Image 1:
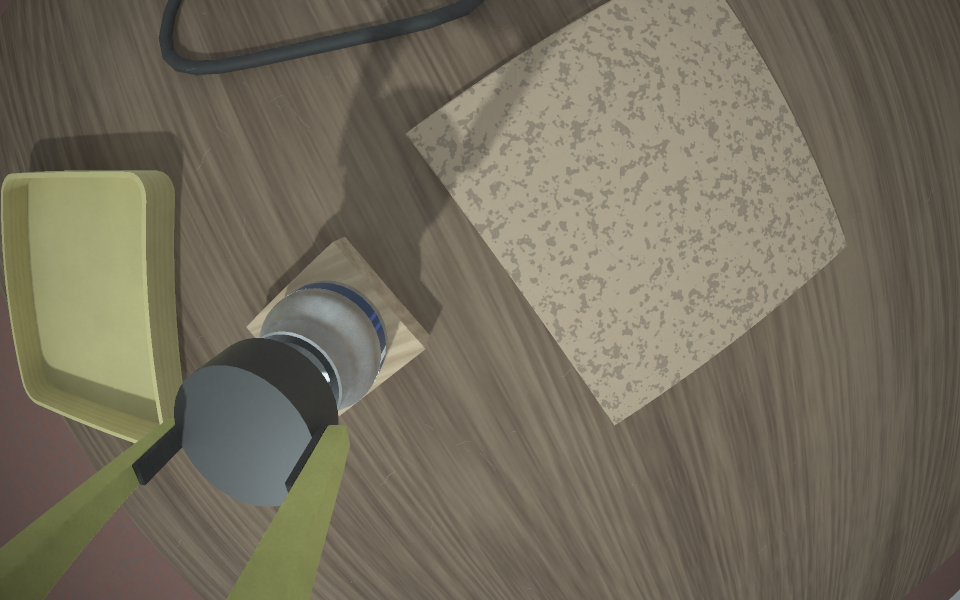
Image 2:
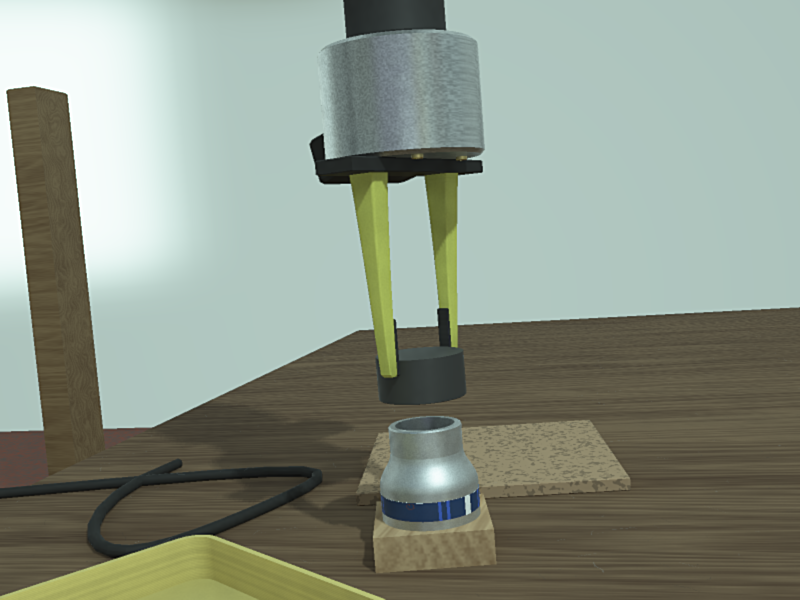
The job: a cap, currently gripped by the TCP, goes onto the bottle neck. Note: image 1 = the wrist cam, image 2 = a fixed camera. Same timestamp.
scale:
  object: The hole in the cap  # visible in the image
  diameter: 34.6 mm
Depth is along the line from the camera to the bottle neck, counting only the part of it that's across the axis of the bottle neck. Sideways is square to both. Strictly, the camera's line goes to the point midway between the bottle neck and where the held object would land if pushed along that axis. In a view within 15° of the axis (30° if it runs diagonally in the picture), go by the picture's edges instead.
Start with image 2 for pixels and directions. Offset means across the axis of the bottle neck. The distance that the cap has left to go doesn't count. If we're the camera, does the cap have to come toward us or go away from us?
away from us
